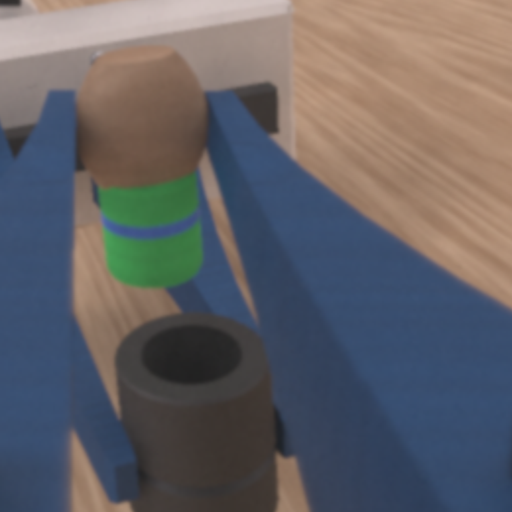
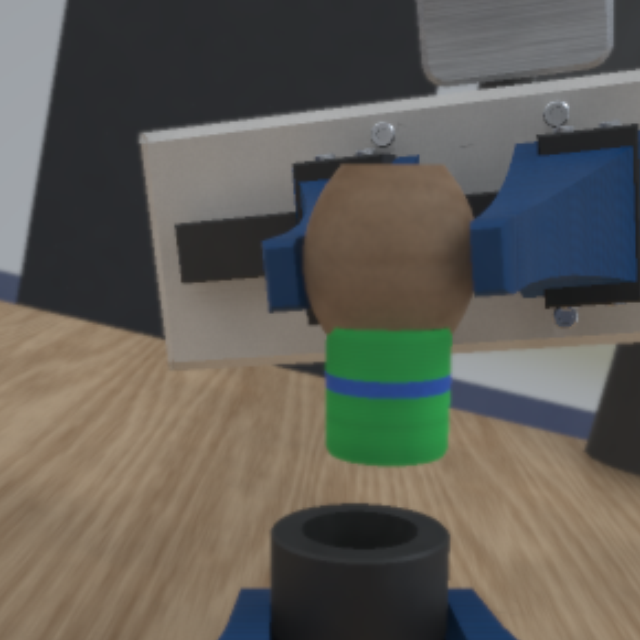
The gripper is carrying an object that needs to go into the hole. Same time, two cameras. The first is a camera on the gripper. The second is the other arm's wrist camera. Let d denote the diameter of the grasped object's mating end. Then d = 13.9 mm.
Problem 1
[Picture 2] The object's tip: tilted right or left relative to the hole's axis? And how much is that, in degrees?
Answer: 0 degrees
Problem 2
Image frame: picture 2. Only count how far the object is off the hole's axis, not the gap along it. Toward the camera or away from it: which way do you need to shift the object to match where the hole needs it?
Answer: Away
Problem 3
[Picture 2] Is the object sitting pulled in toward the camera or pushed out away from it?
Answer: Pulled in toward the camera, 5.6 mm.
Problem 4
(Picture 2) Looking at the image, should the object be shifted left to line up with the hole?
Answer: Yes
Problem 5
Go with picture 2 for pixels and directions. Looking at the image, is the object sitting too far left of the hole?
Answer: No
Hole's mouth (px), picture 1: [191, 353]
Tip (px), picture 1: [154, 264]
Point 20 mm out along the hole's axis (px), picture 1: [180, 222]
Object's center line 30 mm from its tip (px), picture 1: [136, 65]
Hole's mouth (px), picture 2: [359, 529]
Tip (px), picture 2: [386, 451]
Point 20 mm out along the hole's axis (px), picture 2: [362, 367]
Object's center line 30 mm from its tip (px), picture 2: [392, 180]
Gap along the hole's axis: 11.4 mm
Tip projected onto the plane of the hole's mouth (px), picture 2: [383, 545]
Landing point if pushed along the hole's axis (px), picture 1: [161, 335]
